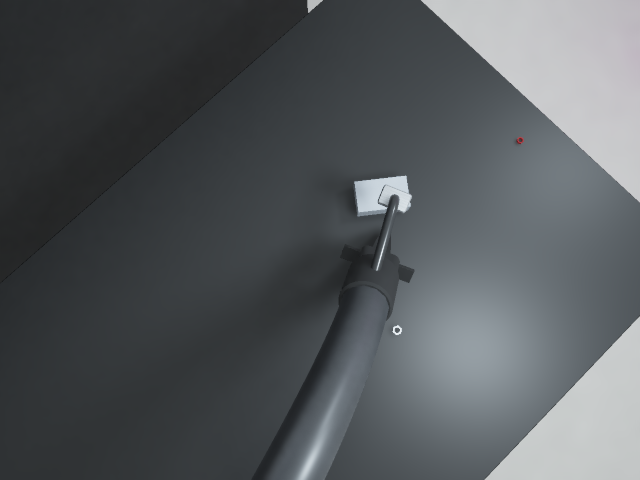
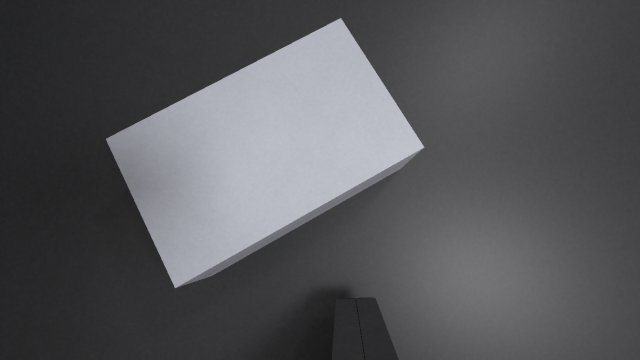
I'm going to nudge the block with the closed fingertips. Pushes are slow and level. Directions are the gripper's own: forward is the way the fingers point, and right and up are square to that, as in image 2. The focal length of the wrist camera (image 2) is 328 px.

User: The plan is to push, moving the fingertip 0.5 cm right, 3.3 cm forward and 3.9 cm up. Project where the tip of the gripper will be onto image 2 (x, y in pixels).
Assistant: (359, 157)

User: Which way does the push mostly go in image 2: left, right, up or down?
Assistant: up

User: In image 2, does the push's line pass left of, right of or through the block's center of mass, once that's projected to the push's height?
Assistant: Right of it

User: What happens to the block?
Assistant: It slides, and turns counterclockwise by about 20° (seen from above).
